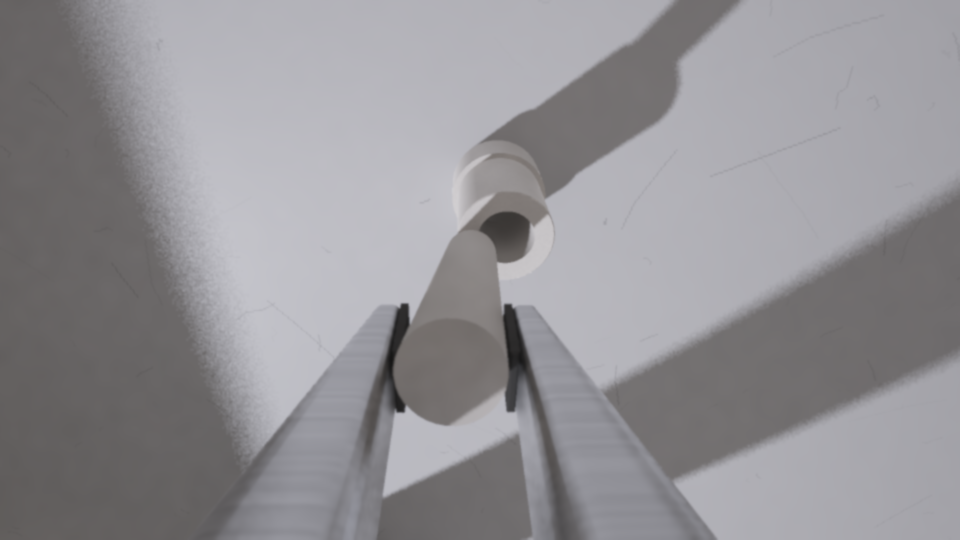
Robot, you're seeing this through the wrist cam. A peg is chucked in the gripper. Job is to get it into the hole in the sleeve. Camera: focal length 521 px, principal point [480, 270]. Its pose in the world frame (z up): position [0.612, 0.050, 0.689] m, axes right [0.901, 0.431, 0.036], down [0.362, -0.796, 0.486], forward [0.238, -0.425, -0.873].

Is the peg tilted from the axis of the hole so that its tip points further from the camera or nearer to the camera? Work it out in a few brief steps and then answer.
If it were straight, the peg would be seen about 27° from end-on
It's seen about 10° from end-on
Its rear end leans 27 - 10 = 17° nearer to the camera, so its tip points further from the camera
Final answer: Further
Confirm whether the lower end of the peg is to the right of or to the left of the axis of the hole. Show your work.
Tip at [470, 255], hole at [506, 237]
Gap along the axis ≈ 2.7 mm
Pushed straight in, it lands at [470, 251]
Its miss has a component of 36.8 px to the left
Scale that way ≈ 2.93 px/mm
Offset = 36.8 / 2.93 = 12.6 mm
Final answer: Left
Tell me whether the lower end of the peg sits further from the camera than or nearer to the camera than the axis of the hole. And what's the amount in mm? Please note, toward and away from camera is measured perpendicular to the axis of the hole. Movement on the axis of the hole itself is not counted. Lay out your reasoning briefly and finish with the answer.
Tip at [470, 255], hole at [506, 237]
Gap along the axis ≈ 2.7 mm
Pushed straight in, it lands at [470, 251]
Its miss has a component of 9.4 px further from the camera
Scale that way ≈ 2.63 px/mm
Offset = 9.4 / 2.63 = 3.6 mm
Final answer: Further, 3.6 mm
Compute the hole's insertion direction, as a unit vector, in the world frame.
[0.00, 0.00, -1.00]
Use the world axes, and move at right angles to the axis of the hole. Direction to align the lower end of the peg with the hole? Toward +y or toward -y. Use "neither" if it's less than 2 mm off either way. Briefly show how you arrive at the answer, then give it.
Move to the right ≈ 12.5 mm, along [0.85, 0.53, 0.00]
Move further from the camera ≈ -3.6 mm, along [0.53, -0.85, 0.00]
y: 12.5 × 0.53 + -3.6 × -0.85 = 9.7 mm
Final answer: +y
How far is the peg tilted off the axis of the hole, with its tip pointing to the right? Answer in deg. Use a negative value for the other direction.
1
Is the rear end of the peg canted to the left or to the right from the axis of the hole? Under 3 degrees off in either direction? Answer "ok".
ok
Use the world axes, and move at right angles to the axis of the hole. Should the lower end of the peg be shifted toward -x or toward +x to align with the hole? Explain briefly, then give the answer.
Move to the right ≈ 12.5 mm, along [0.85, 0.53, 0.00]
Move further from the camera ≈ -3.6 mm, along [0.53, -0.85, 0.00]
x: 12.5 × 0.85 + -3.6 × 0.53 = 8.7 mm
Final answer: +x
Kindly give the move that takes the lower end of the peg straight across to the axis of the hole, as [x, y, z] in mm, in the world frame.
[8.8, 9.7, 0.0]
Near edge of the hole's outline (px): [503, 211]
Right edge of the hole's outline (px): [534, 234]
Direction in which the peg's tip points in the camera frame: [0.01, -0.20, 0.98]
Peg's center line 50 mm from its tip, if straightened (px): [474, 345]
